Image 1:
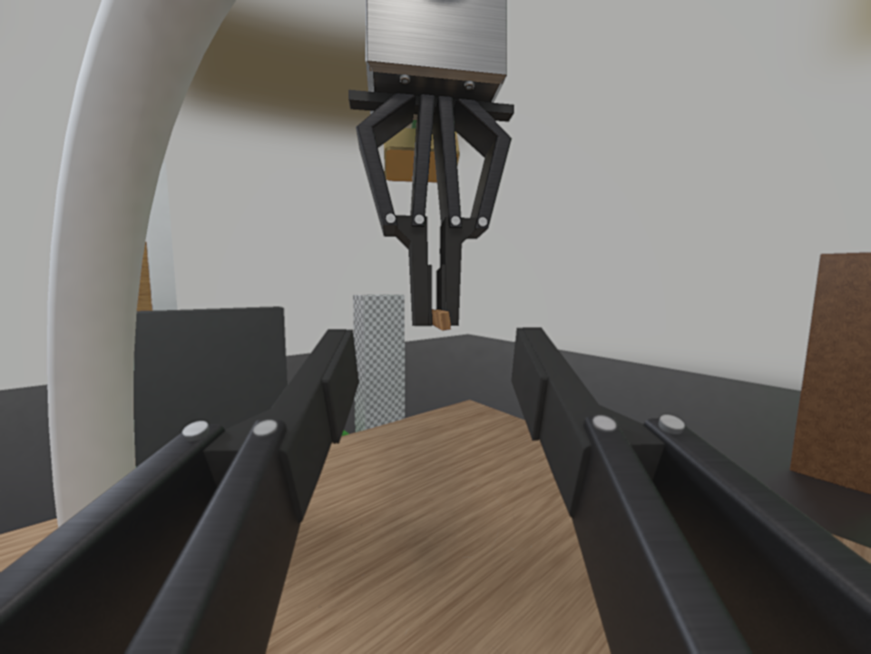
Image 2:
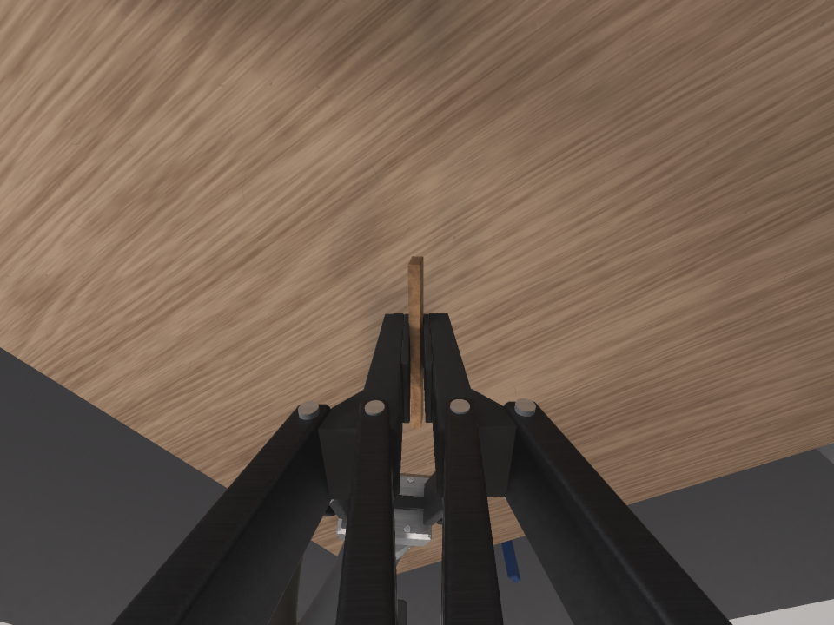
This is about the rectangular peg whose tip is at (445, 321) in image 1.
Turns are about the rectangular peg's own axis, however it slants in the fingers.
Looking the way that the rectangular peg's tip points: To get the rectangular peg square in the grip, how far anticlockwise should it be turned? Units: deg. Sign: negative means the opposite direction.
9
